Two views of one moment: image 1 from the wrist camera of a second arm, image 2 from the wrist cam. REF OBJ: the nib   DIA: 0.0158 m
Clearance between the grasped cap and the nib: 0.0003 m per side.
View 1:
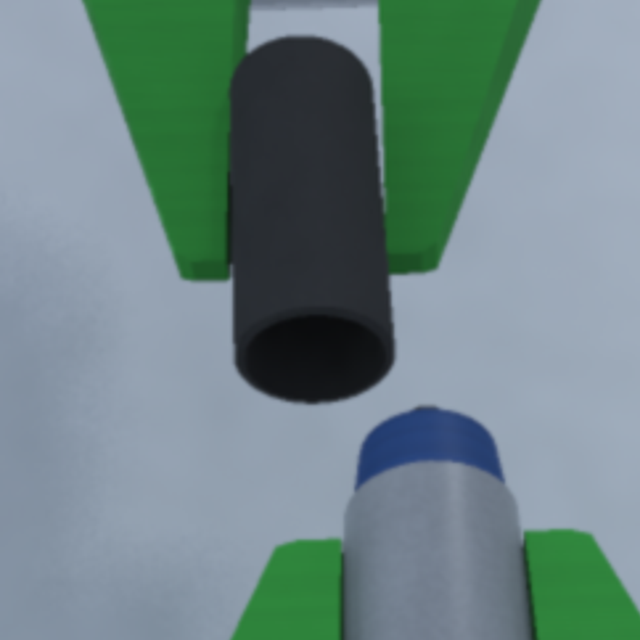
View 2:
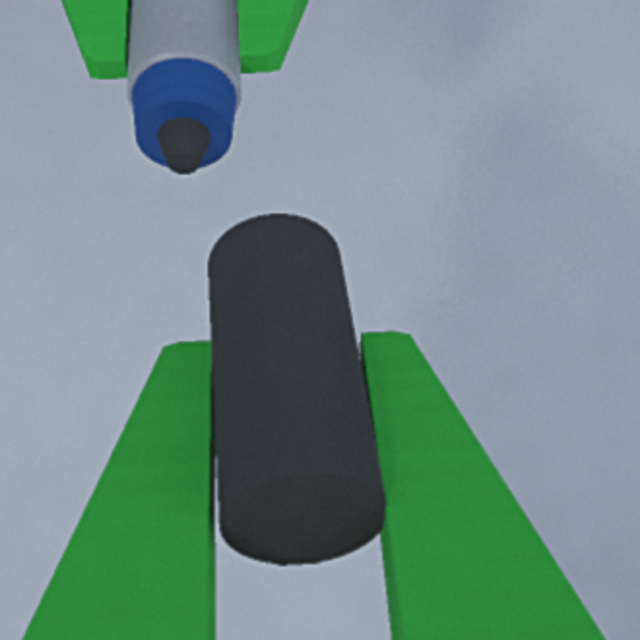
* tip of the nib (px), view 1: (426, 421)
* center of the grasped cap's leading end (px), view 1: (315, 359)
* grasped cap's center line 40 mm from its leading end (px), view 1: (302, 105)
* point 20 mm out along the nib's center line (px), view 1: (419, 295)
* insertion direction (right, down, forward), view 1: [0.03, 0.80, -0.60]
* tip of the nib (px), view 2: (183, 163)
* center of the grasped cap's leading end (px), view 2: (274, 264)
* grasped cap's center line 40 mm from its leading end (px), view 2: (302, 507)
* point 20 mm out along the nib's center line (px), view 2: (182, 276)
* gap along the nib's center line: 15.2 mm
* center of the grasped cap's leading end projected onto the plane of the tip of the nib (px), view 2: (270, 181)
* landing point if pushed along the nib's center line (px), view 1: (313, 456)
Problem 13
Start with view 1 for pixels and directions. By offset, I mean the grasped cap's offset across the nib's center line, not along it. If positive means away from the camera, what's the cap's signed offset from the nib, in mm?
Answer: +5.2 mm
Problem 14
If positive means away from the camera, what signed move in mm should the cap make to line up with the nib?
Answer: -5.2 mm
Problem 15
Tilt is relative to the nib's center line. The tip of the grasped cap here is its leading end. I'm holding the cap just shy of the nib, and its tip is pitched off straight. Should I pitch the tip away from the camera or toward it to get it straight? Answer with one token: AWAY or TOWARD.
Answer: TOWARD
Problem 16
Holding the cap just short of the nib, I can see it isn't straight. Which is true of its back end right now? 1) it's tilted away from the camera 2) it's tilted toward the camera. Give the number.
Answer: 2
